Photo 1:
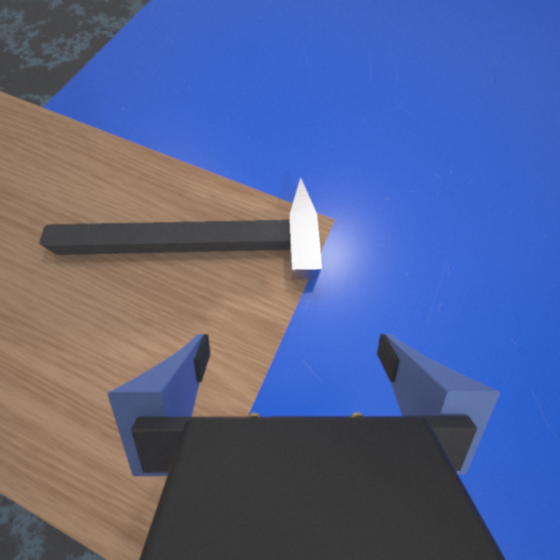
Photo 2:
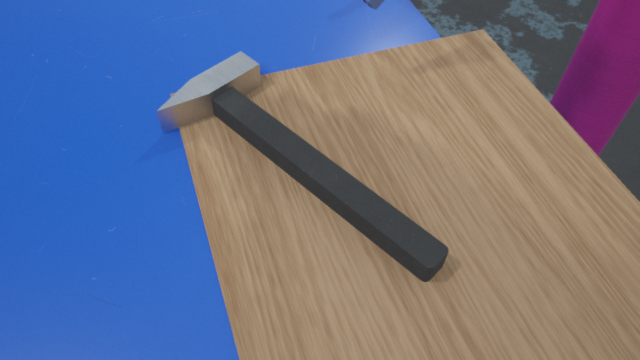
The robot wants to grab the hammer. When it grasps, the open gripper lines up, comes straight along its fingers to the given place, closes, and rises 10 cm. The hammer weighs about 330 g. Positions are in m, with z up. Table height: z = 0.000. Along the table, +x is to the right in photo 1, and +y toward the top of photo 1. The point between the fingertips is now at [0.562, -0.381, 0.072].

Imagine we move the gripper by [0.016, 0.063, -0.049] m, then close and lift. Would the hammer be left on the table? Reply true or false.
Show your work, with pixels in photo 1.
Open fingertips: [251, 272] and [368, 272]
Their height above the table: 0.023 m
Way in: clear.
Between the pads: nothing. They close 0.002 m short of it.
Answer: true
